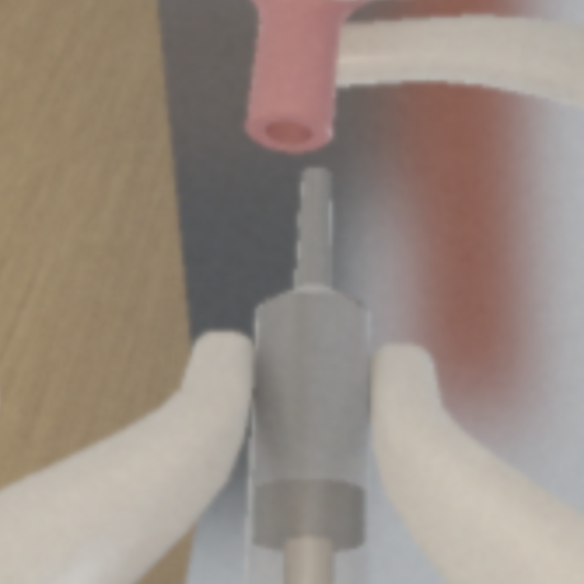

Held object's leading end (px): (316, 174)
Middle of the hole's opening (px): (288, 132)
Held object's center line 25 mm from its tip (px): (312, 347)
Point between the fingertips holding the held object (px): (312, 366)
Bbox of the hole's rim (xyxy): [265, 121, 312, 144]
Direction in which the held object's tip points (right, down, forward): [0.01, -0.88, 0.48]
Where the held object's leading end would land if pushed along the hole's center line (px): (321, 123)
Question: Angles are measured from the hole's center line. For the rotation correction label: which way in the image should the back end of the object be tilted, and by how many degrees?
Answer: Left, 4°
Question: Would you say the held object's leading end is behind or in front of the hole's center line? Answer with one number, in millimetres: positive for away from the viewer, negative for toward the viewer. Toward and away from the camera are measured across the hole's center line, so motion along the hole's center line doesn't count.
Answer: -4
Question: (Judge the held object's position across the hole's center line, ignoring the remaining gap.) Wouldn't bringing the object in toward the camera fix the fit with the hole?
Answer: No
